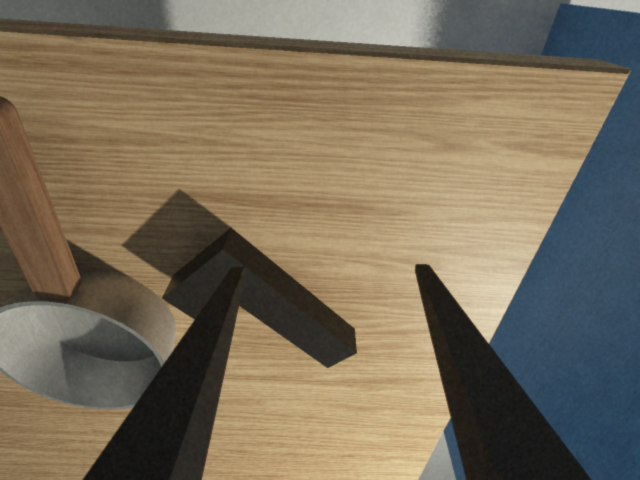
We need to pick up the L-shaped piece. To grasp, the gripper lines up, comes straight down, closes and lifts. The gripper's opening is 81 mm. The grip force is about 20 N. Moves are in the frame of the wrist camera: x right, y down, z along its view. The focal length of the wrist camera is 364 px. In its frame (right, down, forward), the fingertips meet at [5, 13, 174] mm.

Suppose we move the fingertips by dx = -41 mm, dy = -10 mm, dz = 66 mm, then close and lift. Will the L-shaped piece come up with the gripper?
No.
